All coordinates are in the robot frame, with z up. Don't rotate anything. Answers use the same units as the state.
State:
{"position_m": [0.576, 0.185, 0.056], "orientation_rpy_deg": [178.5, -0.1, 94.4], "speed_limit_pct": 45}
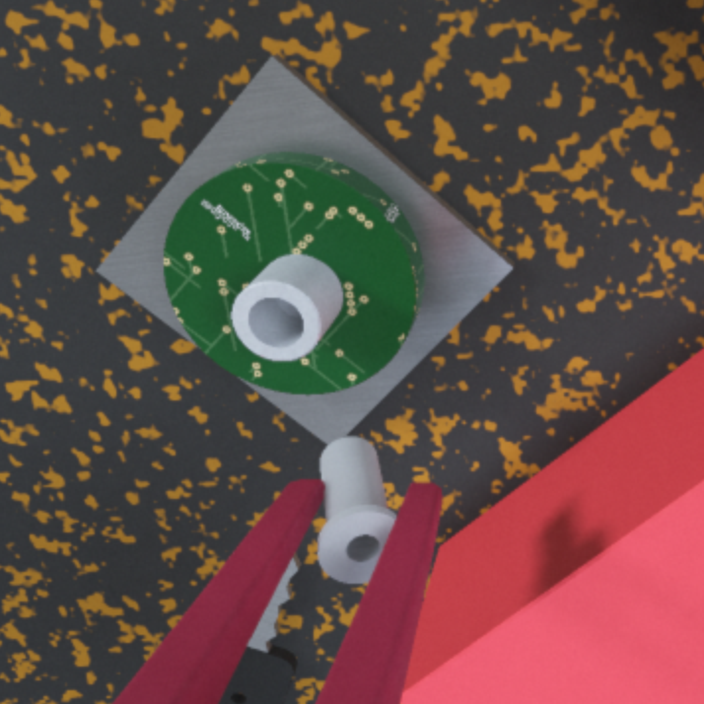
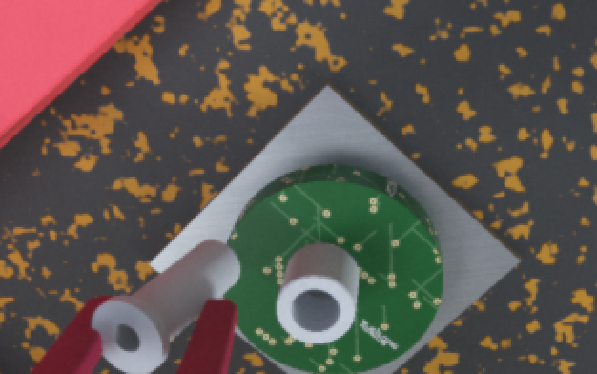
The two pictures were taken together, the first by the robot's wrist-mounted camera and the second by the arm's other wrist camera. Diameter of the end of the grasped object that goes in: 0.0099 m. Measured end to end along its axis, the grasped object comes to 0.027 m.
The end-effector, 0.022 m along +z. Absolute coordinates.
[0.576, 0.185, 0.078]
